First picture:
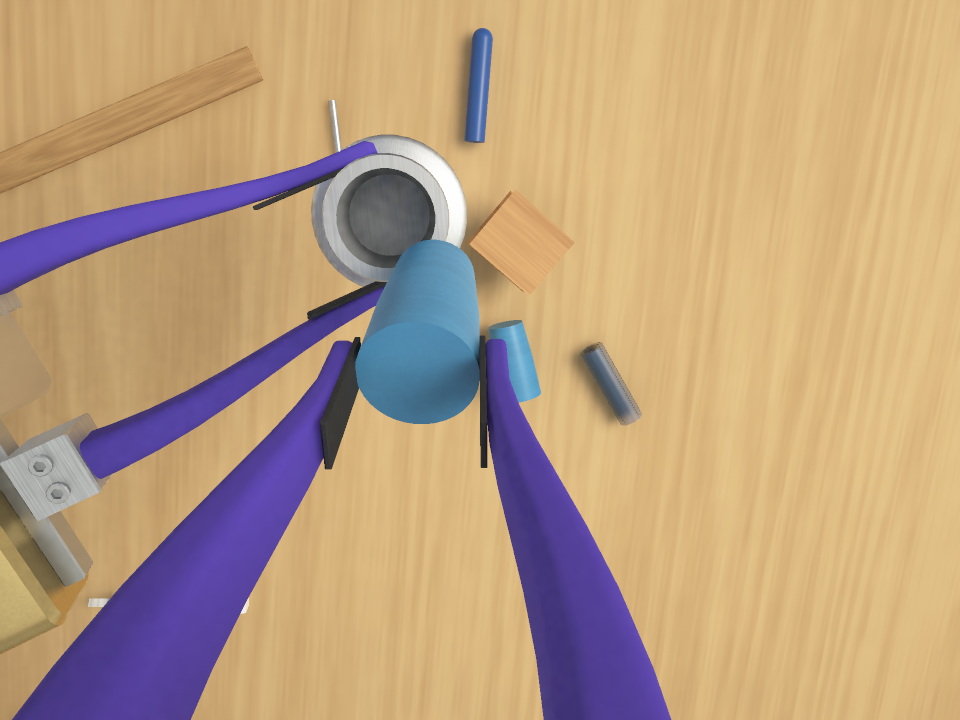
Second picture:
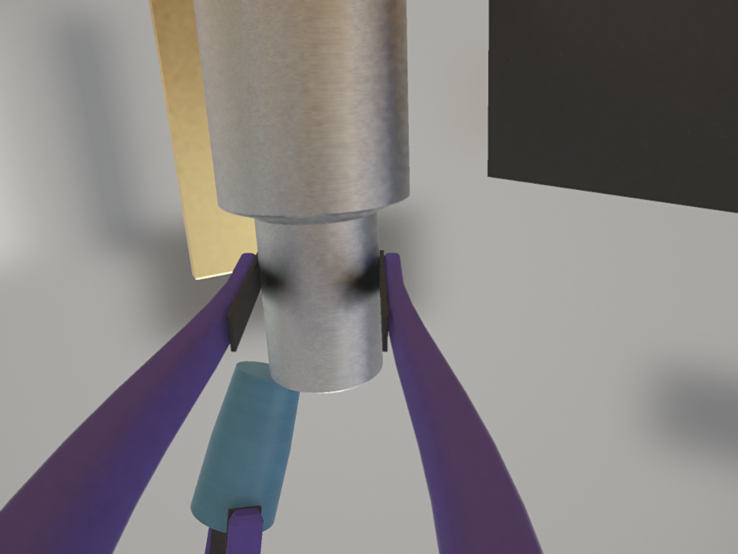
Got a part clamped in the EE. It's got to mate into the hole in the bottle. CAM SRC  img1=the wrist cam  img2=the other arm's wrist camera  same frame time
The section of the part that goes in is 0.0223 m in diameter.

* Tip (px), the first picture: (435, 275)
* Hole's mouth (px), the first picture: (386, 218)
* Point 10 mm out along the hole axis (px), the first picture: (385, 219)
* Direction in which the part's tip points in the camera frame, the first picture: [0.03, -0.55, 0.83]
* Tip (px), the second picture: (269, 371)
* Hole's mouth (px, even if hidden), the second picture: (326, 365)
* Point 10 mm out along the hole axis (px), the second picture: (329, 399)
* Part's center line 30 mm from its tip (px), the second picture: (242, 475)
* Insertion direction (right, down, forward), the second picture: [-0.04, -0.95, -0.30]
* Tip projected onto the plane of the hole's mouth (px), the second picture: (268, 359)
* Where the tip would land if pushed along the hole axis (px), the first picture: (434, 274)
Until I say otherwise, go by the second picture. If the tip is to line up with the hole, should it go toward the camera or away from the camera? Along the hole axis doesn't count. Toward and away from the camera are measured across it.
Toward
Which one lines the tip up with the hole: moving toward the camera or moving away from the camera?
Toward
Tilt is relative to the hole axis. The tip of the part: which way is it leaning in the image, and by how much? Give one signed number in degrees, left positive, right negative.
-19.2°
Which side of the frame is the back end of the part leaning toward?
Left
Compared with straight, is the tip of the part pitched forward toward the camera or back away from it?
The tip is pitched back away from the camera.
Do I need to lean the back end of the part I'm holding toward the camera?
No.
